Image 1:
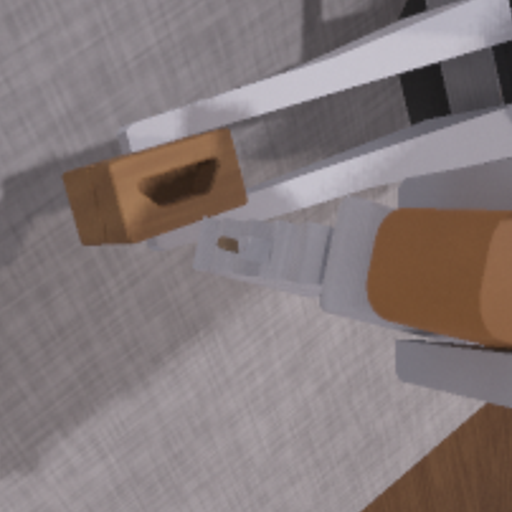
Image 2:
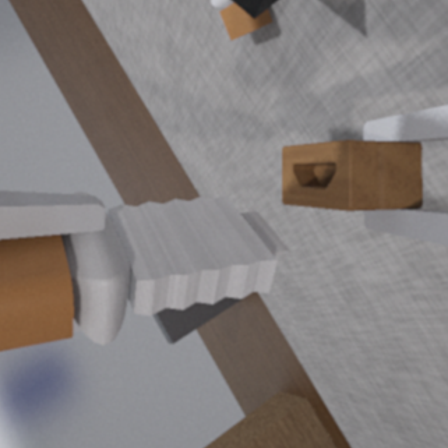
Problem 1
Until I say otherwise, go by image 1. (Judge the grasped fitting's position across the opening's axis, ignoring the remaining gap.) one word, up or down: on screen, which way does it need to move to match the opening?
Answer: up

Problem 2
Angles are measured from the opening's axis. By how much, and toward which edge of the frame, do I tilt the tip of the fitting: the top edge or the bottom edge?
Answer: 4° toward the bottom edge

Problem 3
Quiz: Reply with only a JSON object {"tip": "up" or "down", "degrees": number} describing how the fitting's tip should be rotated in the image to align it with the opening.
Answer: {"tip": "down", "degrees": 4}

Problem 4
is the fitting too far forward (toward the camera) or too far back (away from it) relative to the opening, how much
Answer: too far back, 3.2 mm

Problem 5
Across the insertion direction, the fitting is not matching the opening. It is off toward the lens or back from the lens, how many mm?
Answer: Back from the lens, 3.2 mm.

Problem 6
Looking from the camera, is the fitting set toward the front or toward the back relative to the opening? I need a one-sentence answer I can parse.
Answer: It is set toward the back.

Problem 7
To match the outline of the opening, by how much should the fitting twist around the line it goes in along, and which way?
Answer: Anticlockwise, 30°.

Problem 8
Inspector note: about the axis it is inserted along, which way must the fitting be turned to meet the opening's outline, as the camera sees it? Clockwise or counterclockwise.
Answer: counterclockwise

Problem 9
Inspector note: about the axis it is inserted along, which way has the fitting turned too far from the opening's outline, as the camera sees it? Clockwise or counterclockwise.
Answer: clockwise
